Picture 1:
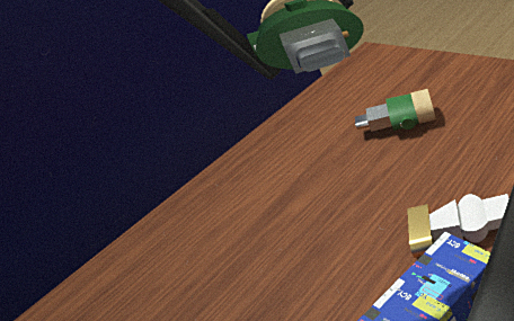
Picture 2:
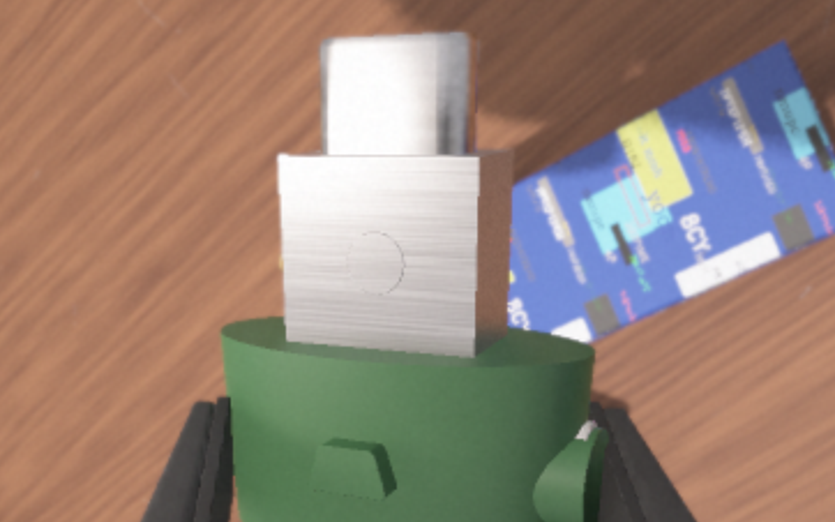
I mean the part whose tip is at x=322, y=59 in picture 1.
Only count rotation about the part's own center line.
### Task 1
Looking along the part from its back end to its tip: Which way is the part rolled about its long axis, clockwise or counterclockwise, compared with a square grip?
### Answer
Counterclockwise
